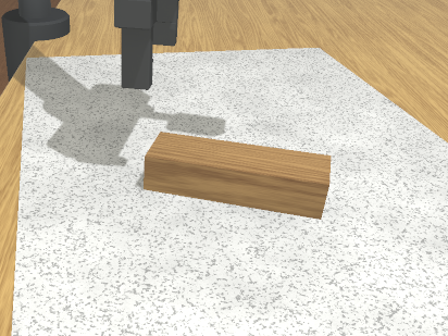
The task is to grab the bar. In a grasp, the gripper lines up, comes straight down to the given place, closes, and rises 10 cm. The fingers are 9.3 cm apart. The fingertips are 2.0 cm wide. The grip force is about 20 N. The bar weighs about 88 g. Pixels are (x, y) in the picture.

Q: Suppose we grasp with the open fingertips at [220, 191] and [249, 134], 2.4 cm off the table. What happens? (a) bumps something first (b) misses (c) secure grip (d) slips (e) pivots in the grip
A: c
